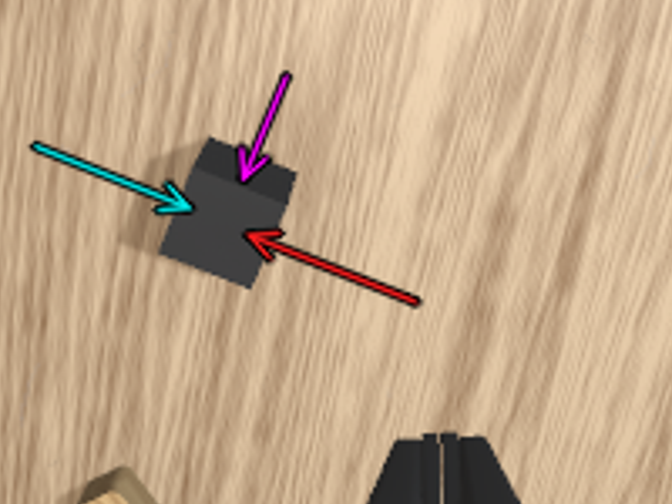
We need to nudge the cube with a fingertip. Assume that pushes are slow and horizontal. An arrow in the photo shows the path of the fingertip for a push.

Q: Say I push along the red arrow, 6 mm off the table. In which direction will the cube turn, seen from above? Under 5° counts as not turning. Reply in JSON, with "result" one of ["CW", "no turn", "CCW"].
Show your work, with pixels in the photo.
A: The push goes from (416, 302) to (249, 235).
In the photo, it goes mostly left.
The center of mass is at (229, 211). Projected to the push's height, it's at (234, 201).
The push's line passes below the center of mass.
Pushing left, below the center of mass, turns it clockwise.
Answer: {"result": "CW"}
